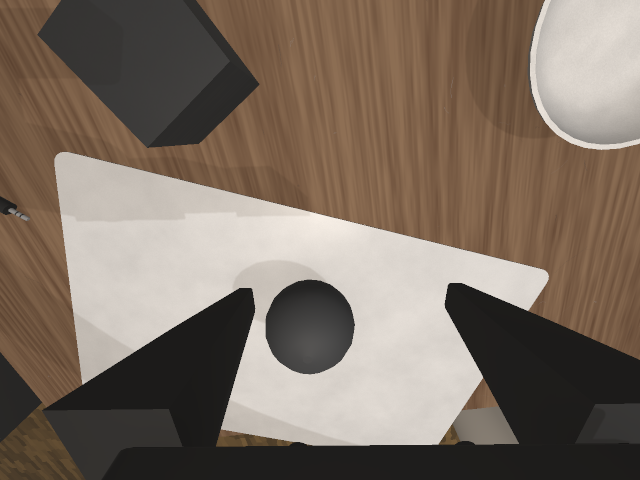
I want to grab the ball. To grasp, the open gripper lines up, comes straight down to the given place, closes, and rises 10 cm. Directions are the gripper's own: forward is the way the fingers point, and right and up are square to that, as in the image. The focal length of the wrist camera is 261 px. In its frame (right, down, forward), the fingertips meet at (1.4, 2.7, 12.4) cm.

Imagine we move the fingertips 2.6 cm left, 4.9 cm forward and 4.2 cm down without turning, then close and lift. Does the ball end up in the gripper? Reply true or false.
false

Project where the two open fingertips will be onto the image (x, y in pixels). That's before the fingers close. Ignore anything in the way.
(242, 309) and (370, 306)

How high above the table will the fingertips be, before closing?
5.1 cm

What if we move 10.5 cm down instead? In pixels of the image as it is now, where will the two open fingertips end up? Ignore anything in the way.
(275, 439) and (421, 438)

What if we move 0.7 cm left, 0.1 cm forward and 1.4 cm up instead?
(236, 271) and (434, 266)
